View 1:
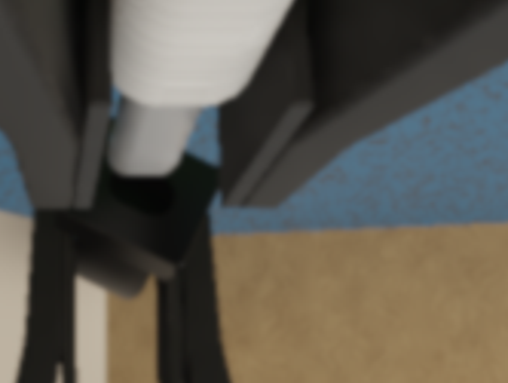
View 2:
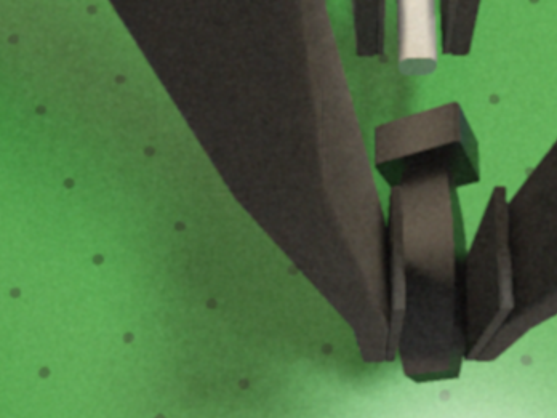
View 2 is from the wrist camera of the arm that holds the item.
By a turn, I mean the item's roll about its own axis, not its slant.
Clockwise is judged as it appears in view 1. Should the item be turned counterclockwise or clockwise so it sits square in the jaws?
Counterclockwise

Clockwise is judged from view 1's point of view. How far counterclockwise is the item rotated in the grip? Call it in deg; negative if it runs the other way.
-26

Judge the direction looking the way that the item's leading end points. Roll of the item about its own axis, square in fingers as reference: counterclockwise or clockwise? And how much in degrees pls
Counterclockwise, 26°

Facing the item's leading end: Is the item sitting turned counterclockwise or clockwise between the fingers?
Clockwise
